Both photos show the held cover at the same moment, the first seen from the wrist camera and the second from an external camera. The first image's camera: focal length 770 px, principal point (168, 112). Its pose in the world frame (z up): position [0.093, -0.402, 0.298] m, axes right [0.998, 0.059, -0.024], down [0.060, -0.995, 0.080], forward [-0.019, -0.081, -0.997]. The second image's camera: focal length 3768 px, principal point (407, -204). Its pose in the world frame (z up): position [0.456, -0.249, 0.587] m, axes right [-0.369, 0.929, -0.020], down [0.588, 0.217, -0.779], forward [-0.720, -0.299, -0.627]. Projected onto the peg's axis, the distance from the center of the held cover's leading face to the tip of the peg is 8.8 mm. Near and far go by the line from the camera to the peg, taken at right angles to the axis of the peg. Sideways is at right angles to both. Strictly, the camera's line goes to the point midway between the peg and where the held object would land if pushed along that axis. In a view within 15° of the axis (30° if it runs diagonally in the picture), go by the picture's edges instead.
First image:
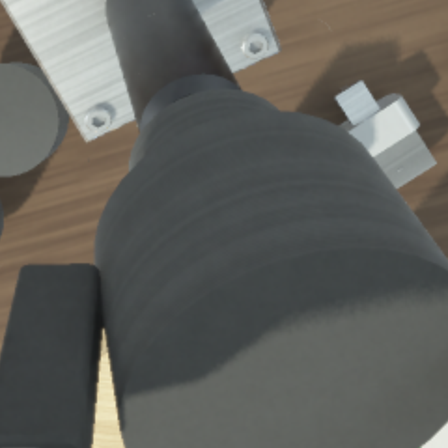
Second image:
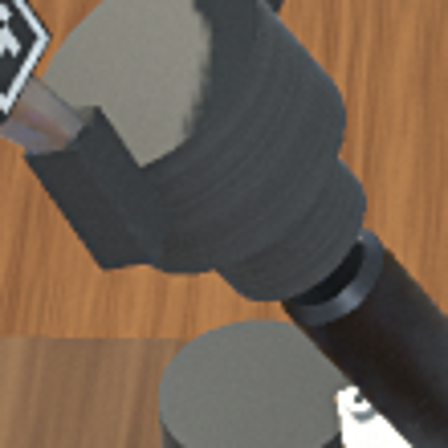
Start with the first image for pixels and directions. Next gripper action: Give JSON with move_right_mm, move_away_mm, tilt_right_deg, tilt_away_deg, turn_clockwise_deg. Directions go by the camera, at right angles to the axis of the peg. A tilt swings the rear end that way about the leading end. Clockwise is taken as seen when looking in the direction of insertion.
{"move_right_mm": 0.0, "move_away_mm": 0.2, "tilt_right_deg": 0, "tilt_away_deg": 0, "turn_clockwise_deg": 0}
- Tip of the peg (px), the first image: (198, 131)
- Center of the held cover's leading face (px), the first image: (212, 161)
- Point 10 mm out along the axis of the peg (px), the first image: (214, 167)
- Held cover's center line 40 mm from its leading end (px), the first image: (303, 383)
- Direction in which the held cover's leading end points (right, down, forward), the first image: [-0.18, -0.51, 0.84]
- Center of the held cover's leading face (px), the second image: (295, 233)
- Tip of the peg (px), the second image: (324, 267)
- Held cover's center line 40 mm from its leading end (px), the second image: (149, 73)
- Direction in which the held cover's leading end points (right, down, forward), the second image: [0.50, 0.64, 0.58]
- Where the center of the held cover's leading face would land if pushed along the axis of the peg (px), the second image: (325, 267)
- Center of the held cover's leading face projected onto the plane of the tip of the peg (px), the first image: (198, 130)
